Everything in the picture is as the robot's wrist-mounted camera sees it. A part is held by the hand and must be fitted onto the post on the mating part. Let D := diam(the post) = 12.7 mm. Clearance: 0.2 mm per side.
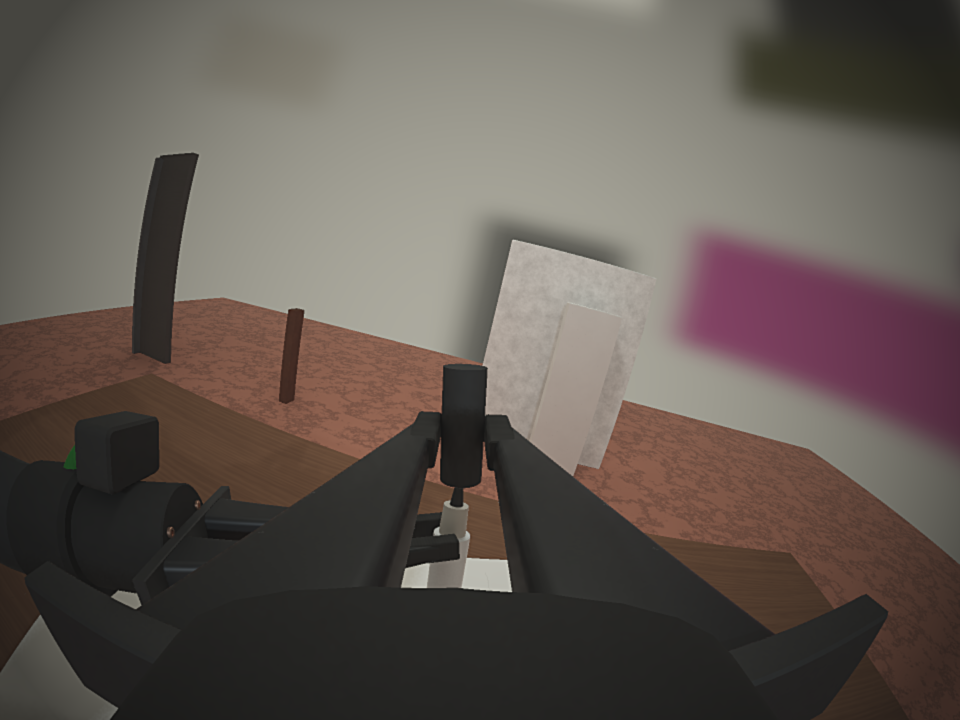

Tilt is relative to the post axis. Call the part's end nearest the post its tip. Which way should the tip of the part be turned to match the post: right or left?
Left

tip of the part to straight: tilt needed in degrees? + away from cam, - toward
-7°

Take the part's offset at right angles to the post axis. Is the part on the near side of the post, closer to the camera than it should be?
Yes
